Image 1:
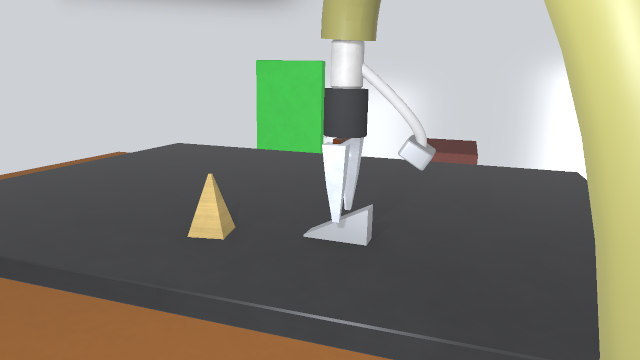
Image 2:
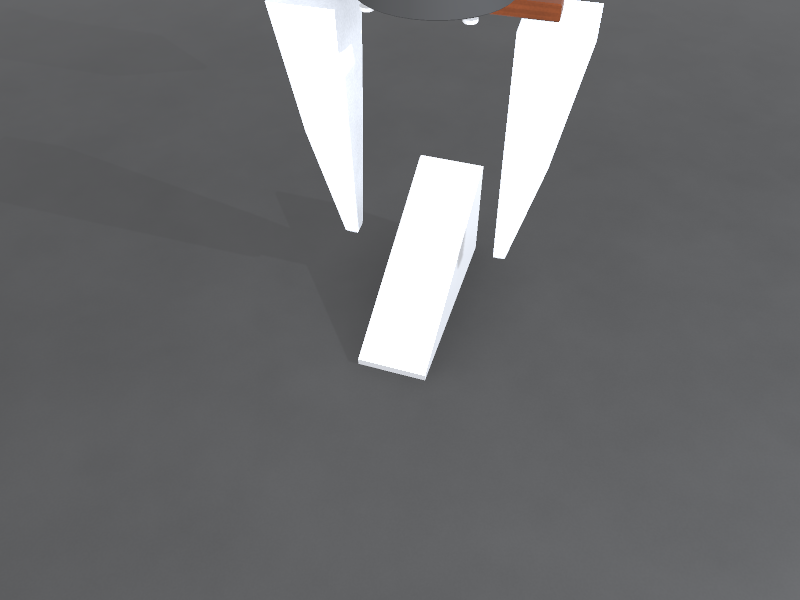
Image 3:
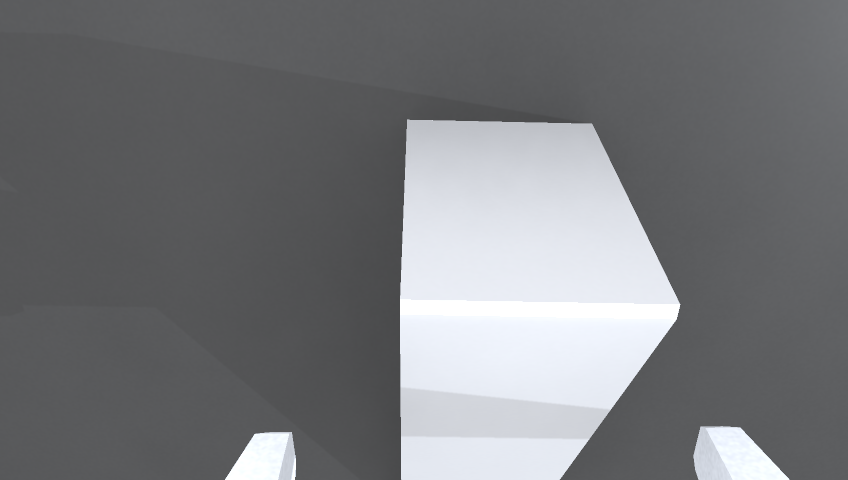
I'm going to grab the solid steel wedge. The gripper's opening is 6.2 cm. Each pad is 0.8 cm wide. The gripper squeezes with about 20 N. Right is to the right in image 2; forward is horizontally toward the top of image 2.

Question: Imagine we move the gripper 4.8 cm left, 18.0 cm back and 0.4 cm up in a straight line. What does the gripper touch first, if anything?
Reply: The pyramid
